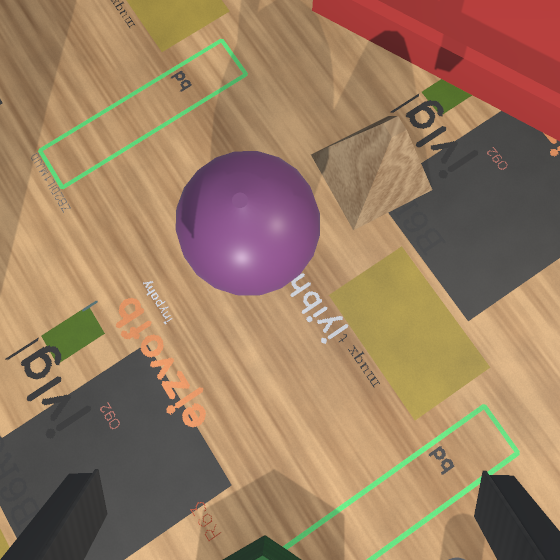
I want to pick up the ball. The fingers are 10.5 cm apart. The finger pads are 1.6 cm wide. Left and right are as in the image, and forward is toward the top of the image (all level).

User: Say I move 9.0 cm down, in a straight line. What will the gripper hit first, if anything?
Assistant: Nothing
